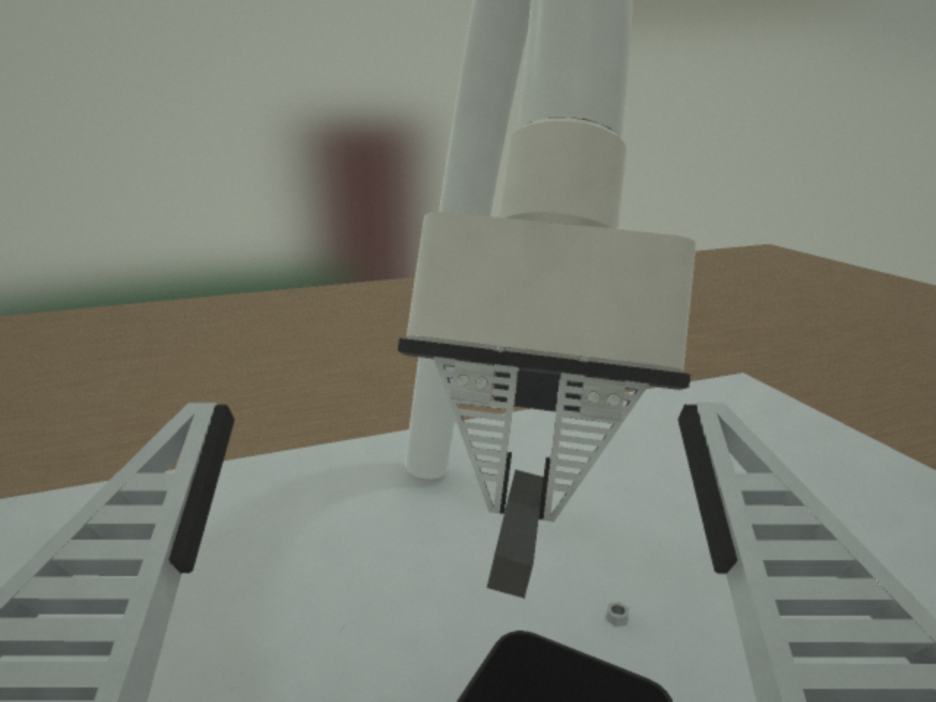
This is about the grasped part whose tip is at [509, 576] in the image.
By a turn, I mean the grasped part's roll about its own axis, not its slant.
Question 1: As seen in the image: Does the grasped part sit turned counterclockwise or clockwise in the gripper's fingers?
clockwise
